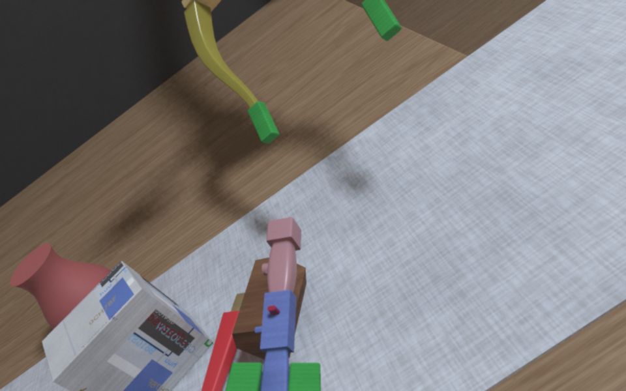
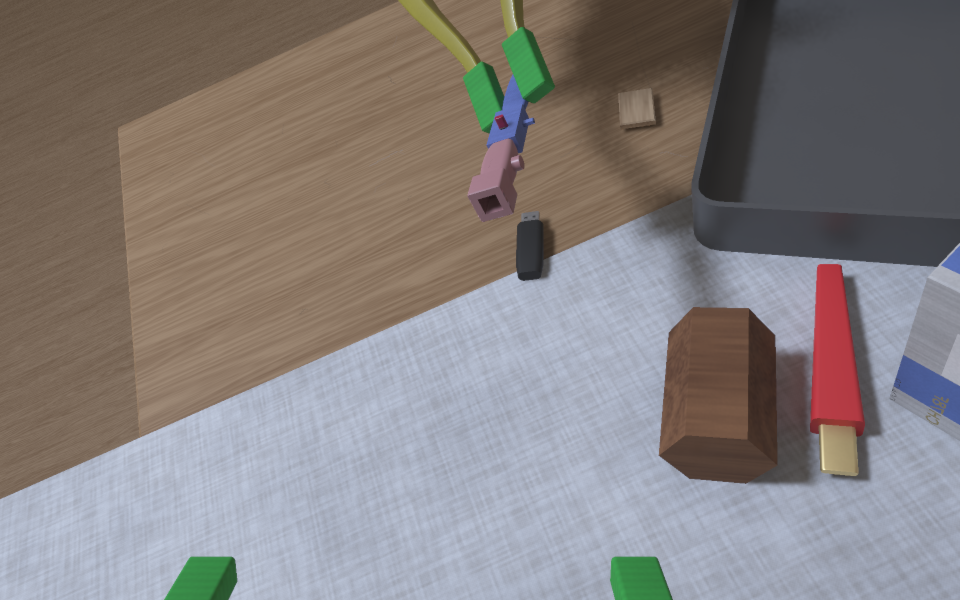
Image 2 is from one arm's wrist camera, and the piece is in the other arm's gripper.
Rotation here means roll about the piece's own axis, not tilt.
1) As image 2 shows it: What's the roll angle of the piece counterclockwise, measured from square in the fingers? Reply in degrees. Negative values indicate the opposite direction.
-19

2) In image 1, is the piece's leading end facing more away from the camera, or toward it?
Away

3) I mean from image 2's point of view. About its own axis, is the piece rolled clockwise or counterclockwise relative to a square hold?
Clockwise

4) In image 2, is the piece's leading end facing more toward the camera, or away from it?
Toward

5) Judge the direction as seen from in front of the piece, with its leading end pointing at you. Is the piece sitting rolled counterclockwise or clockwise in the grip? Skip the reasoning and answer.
Clockwise
